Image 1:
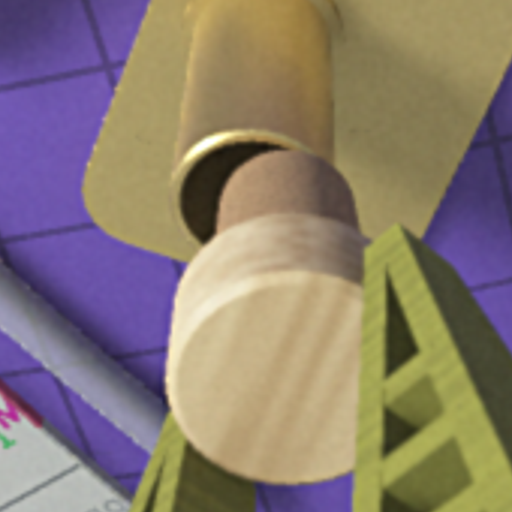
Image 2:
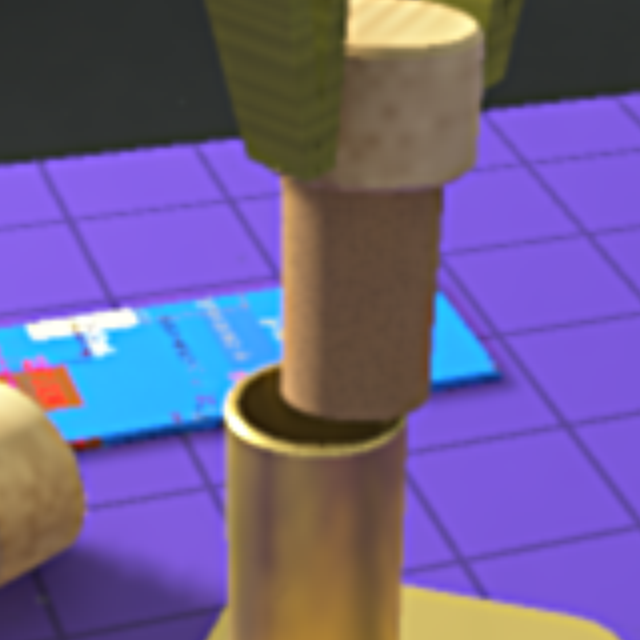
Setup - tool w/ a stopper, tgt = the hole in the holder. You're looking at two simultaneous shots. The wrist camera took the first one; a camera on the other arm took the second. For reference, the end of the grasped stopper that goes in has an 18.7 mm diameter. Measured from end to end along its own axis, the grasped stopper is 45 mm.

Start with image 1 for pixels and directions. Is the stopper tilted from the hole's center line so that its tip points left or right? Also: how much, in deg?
Left, 1°
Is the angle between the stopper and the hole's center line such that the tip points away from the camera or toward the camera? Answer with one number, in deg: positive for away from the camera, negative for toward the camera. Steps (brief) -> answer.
Tip at [287, 212]
30 mm back along its center line: [291, 318]
If it were straight, that would be at [284, 355]
The difference has a component of 34.8 px toward the camera
At about 6.89 px/mm, that's 34.8 / 6.89 = 5.1 mm
Its rear end leans asin(5.1 / 30) = 10° that way, so its tip points away from the camera
=> 10
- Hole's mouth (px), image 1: [252, 203]
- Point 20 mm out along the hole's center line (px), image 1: [247, 293]
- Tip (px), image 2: [356, 392]
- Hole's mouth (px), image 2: [317, 402]
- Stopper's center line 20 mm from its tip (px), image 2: [361, 233]
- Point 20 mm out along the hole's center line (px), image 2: [319, 257]
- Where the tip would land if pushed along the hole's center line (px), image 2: [356, 403]
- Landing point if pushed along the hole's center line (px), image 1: [287, 205]
